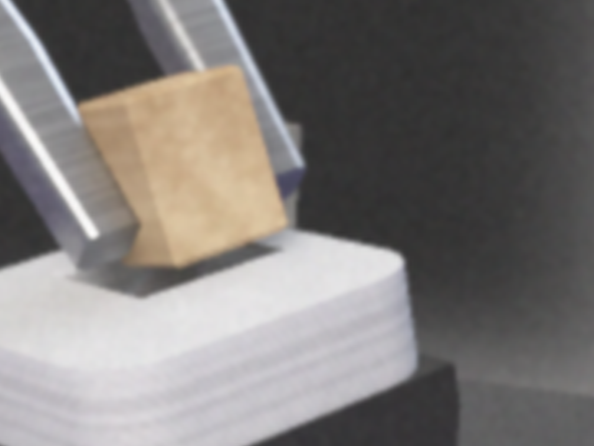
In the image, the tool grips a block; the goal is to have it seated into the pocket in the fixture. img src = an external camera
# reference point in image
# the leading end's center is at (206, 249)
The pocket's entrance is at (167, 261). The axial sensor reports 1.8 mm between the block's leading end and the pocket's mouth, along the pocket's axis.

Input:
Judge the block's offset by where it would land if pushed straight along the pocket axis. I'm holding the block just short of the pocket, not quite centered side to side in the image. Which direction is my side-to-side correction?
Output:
Leftward.
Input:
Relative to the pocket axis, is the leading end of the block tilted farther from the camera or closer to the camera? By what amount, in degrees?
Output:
closer, 8.1°
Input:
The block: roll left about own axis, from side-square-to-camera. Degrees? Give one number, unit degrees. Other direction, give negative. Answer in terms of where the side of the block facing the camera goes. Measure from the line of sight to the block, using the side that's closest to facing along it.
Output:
-23.6
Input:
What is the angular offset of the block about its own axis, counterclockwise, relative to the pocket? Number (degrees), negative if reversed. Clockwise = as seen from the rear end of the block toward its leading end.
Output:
-6.6
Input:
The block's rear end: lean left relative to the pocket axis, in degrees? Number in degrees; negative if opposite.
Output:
6.9
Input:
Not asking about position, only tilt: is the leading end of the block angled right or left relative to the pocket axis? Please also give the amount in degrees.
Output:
right, 6.9°
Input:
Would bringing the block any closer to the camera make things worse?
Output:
Yes
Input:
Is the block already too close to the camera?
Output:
Yes
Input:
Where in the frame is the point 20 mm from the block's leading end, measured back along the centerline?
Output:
(159, 95)
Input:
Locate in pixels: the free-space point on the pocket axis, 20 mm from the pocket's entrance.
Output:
(139, 108)
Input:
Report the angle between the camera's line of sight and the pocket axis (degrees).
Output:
74.5°
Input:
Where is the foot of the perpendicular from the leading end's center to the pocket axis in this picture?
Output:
(164, 248)
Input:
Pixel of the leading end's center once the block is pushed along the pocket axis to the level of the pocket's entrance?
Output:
(208, 262)
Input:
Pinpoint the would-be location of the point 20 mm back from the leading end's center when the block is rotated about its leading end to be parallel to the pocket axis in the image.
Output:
(179, 93)
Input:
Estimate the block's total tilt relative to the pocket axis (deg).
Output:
10.6°
